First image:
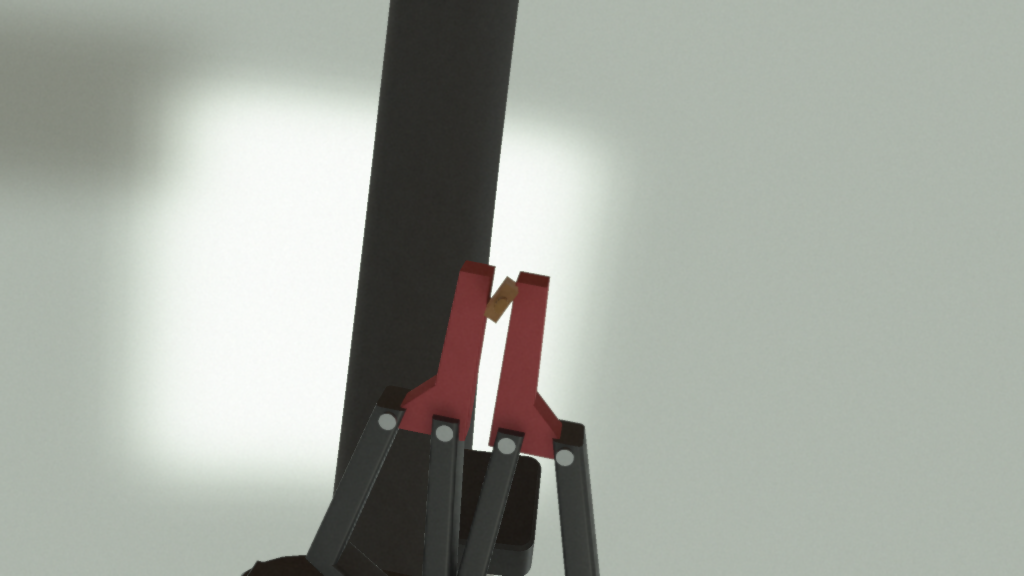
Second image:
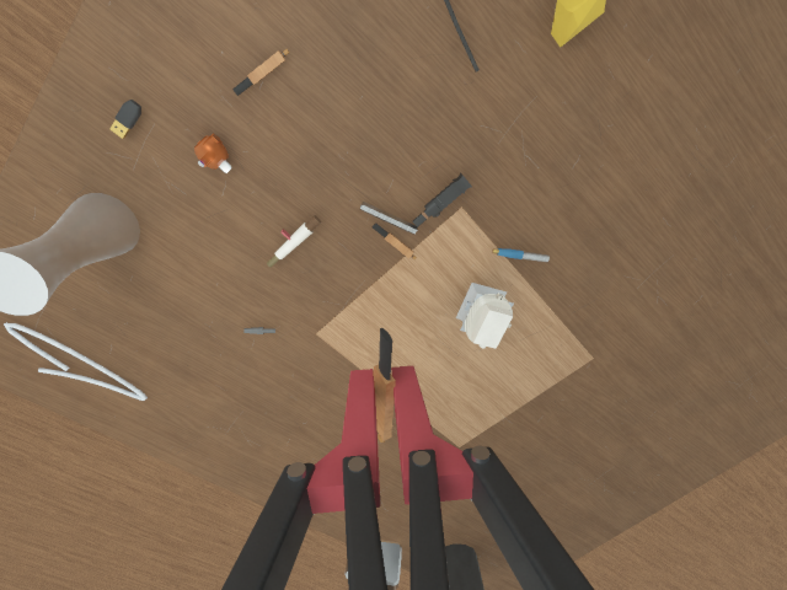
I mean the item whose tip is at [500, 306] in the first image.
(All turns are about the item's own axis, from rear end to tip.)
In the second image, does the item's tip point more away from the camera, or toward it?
away
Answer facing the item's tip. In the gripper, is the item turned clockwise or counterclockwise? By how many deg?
clockwise, 25°
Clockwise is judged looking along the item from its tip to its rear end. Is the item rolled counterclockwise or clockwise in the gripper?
clockwise
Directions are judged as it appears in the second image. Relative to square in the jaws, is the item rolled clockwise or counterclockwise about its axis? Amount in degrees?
counterclockwise, 25°
